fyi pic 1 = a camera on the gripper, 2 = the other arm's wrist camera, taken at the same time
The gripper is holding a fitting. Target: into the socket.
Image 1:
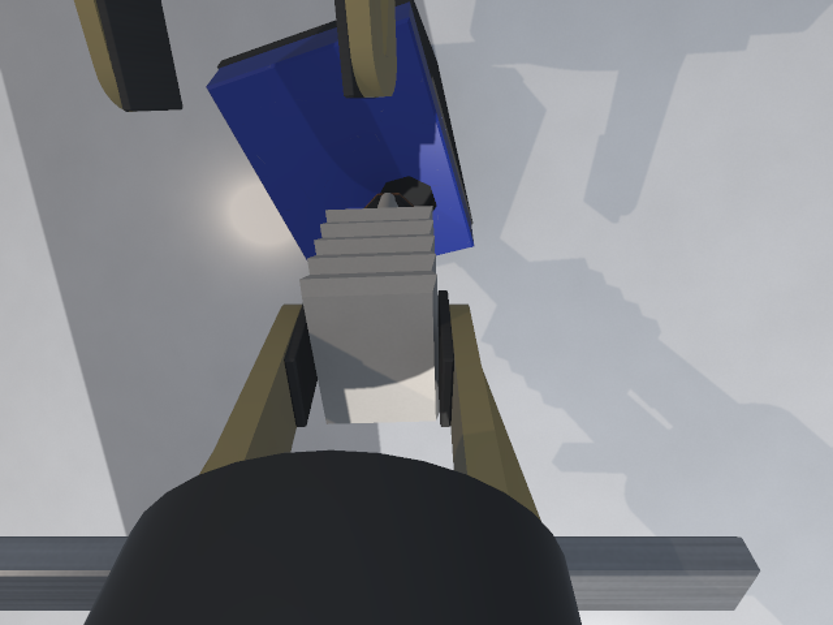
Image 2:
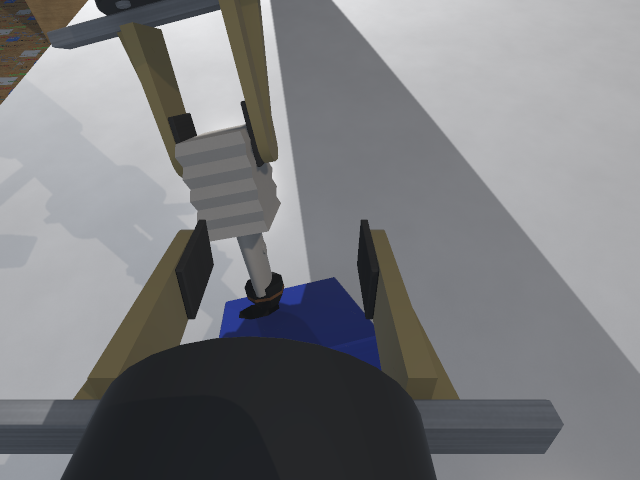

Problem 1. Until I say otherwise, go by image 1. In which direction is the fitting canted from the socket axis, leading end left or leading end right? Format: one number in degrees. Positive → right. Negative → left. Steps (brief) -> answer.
Leading end at (390, 210)
50 mm back along its center line: (383, 278)
If it were straight, that would be at (385, 303)
The difference has a component of 2.1 px left
At about 3.36 px/mm, that's 2.1 / 3.36 = 0.6 mm
Its rear end leans asin(0.6 / 50) = 1° that way, so its leading end points right
=> 1

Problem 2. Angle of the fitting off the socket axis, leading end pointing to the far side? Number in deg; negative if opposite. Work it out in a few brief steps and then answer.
Leading end at (390, 210)
50 mm back along its center line: (383, 278)
If it were straight, that would be at (385, 303)
The difference has a component of 23.0 px to the near side
At about 2.49 px/mm, that's 23.0 / 2.49 = 9.2 mm
Its rear end leans asin(9.2 / 50) = 11° that way, so its leading end points to the far side
=> 11
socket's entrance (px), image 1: (406, 203)
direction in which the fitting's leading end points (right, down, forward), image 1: [0.00, -0.56, 0.83]
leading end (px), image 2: (269, 302)
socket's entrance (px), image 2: (259, 310)
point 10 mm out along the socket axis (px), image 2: (255, 292)
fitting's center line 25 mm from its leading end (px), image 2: (257, 260)
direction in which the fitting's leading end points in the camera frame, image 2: [0.20, 0.91, 0.36]
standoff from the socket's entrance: 3.0 mm
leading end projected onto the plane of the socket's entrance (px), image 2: (270, 307)
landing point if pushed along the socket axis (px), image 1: (391, 206)

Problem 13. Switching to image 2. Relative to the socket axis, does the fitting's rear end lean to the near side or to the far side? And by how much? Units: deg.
10 degrees to the near side

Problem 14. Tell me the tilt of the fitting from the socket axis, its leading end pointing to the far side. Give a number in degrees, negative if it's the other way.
10
